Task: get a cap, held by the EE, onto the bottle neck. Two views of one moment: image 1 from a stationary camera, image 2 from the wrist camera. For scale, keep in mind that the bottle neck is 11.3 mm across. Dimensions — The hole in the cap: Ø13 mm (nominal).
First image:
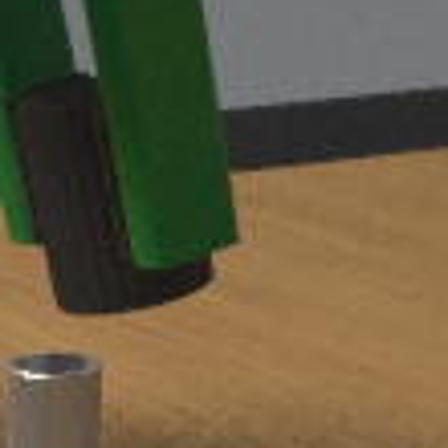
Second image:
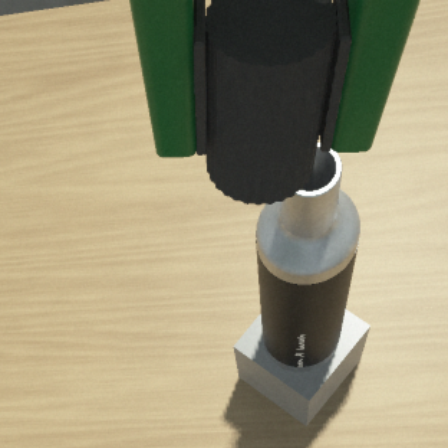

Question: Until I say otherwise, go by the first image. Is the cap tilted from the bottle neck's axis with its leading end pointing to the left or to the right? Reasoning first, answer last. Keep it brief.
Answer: Leading end at (135, 290)
20 mm back along its center line: (100, 120)
If it were straight, that would be at (136, 116)
The difference has a component of 35.5 px to the left
At about 8.92 px/mm, that's 35.5 / 8.92 = 4.0 mm
Its rear end leans asin(4.0 / 20) = 12° that way, so its leading end points to the right
Answer: right

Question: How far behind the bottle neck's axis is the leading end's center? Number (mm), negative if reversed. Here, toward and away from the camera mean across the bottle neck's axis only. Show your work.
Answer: The first image: leading end at (135, 290), bottle neck at (54, 363)
The second image: leading end at (259, 162), bottle neck at (311, 168)
Let g be the gap along the axis, d the offset away from the first image's camera, and s the offset to the right in the first image
s ≈ 9.5 mm
In the first image it looks 8.3 mm out along the axis: 0.96 g + 0.26 d = 8.3
In the second image it looks -8.8 mm across the axis (right is positive): 0.9 d - 0.44 s = -8.8
Solving: g = 10.0 mm, d = -5.1 mm
Answer: -5.1

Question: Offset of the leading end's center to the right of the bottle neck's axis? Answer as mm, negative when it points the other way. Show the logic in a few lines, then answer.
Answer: Leading end at (135, 290), bottle neck at (54, 363)
Gap along the axis ≈ 10.0 mm
Pushed straight on, it lands at (135, 375)
Its miss has a component of 81.0 px to the right
Scale that way ≈ 8.57 px/mm
Offset = 81.0 / 8.57 = 9.5 mm
Answer: +9.5
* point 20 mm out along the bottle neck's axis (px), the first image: (53, 195)
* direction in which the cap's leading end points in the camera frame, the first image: [0.19, 0.92, 0.34]
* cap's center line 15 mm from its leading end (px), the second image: (266, 78)
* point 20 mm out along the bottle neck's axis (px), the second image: (316, 80)
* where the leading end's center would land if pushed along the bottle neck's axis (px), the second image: (261, 200)

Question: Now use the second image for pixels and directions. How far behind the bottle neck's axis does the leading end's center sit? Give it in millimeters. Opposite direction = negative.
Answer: -5.7

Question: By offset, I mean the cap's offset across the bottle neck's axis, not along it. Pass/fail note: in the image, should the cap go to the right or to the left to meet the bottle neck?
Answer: To the right

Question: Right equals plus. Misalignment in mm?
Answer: -9.1 mm
